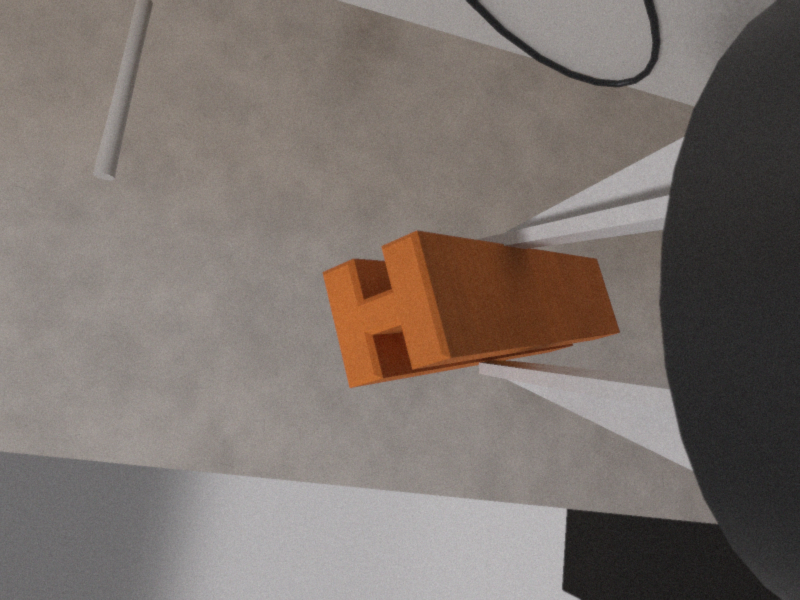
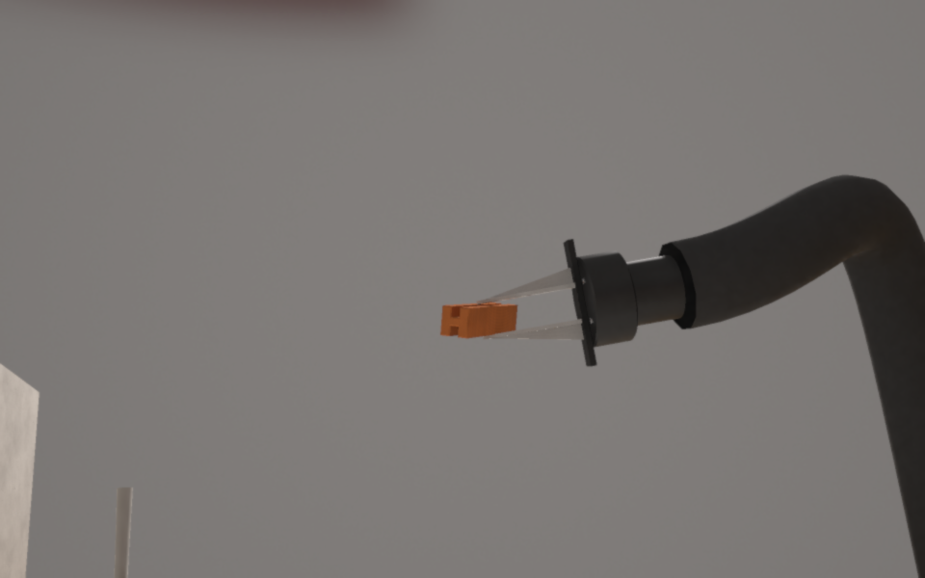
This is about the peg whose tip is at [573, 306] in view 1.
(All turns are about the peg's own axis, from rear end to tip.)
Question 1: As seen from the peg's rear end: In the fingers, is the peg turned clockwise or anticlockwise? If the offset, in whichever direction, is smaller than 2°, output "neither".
anticlockwise
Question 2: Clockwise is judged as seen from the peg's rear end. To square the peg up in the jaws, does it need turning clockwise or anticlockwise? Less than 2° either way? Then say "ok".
clockwise
